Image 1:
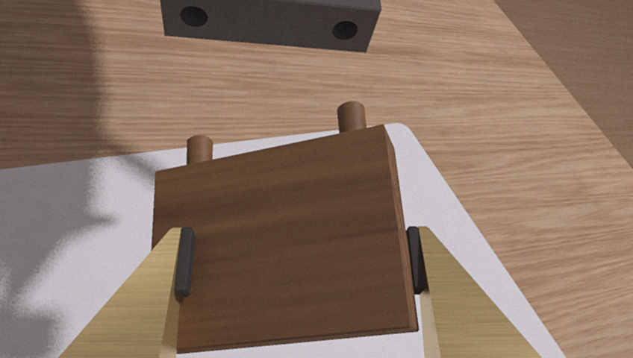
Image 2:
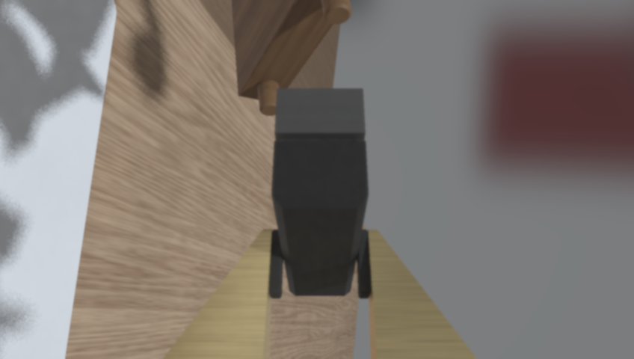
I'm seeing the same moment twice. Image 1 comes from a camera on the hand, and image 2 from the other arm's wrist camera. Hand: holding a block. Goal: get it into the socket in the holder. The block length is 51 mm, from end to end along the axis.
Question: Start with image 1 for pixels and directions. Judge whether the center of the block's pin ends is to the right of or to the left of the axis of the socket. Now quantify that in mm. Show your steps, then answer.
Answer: Leading end at (272, 124), socket at (271, 23)
Gap along the axis ≈ 28.3 mm
Pushed straight in, it lands at (271, 38)
Its miss has a component of 0.4 px to the left
Scale that way ≈ 3.79 px/mm
Offset = 0.4 / 3.79 = 0.1 mm
Answer: Left, 0.1 mm
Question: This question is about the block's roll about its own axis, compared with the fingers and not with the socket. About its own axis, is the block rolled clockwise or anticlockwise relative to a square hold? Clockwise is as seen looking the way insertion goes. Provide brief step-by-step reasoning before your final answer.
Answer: Across its leading end, its midline runs from (189, 142) to (363, 104)
Square in the fingers, that would run from (176, 128) to (365, 119)
So it's rolled about 20° anticlockwise
Answer: Anticlockwise
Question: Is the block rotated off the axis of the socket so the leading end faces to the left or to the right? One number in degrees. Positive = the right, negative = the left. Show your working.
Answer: Leading end at (272, 124)
50 mm back along its center line: (280, 339)
If it were straight, that would be at (274, 334)
The difference has a component of 6.5 px to the right
At about 5.02 px/mm, that's 6.5 / 5.02 = 1.3 mm
Its tail end leans asin(1.3 / 50) = 1° that way, so its leading end points to the left
Answer: -1
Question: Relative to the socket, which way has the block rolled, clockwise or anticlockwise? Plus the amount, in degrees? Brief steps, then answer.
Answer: Across its leading end, its midline runs from (189, 142) to (363, 104)
Matched to the socket, that would run from (174, 121) to (362, 126)
So it's rolled about 28° anticlockwise
Answer: Anticlockwise, 28 degrees
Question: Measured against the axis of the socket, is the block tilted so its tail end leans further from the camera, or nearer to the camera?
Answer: Further
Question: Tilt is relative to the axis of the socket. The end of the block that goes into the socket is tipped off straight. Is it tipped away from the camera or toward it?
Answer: toward
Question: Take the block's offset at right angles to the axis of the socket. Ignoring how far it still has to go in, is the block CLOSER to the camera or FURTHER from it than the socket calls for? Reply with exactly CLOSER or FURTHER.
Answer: FURTHER
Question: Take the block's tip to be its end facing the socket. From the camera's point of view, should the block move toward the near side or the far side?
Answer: Toward the near side.
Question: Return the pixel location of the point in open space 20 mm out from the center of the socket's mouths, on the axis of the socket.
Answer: (272, 83)
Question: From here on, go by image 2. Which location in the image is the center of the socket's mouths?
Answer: (320, 163)
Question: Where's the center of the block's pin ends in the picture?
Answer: (300, 68)
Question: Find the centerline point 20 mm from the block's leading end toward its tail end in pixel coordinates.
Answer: (292, 12)
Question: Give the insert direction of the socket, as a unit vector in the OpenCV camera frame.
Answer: [0.00, 0.88, -0.48]
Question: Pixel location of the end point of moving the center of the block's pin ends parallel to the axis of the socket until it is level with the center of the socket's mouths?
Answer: (298, 162)
